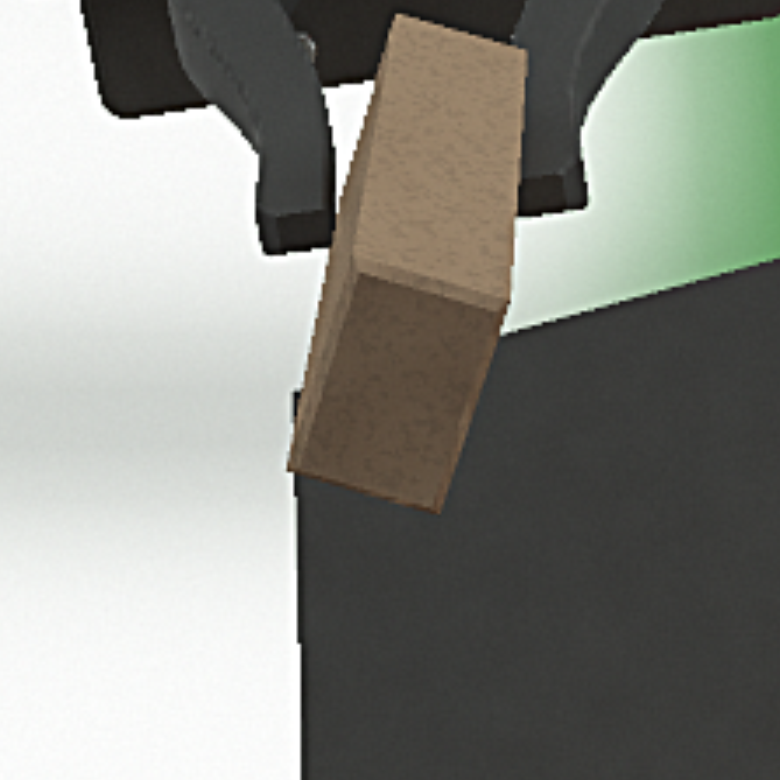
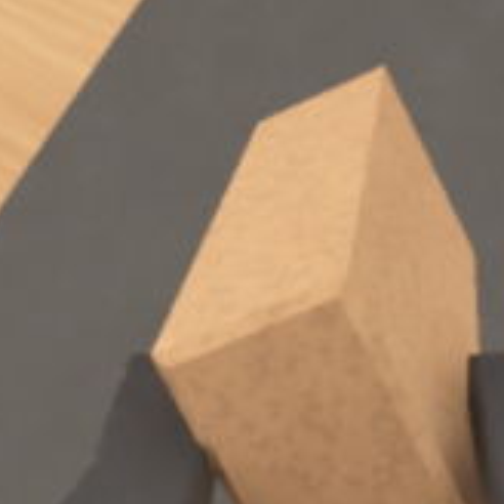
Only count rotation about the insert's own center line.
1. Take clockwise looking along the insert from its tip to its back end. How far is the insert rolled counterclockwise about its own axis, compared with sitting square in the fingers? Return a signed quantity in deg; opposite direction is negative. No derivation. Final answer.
-25
